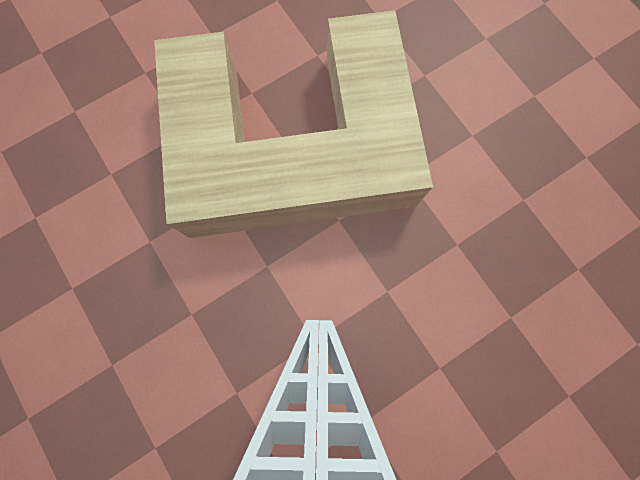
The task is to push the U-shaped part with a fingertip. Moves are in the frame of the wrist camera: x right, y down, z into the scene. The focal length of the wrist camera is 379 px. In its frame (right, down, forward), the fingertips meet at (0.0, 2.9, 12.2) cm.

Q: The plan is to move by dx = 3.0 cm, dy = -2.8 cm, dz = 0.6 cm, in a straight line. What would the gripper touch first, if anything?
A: Nothing

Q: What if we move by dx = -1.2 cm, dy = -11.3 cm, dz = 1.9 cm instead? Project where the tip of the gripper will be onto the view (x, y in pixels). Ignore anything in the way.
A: (287, 13)
